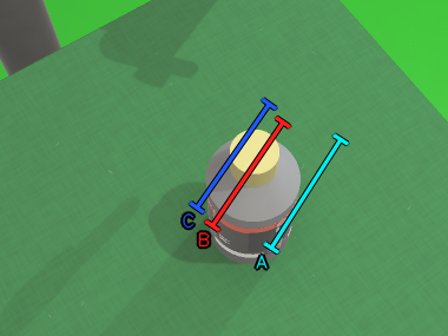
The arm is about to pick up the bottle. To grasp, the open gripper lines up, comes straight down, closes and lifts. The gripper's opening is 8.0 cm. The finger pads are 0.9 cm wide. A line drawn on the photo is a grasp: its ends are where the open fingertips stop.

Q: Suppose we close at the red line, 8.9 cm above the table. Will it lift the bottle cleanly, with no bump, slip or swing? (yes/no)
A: yes
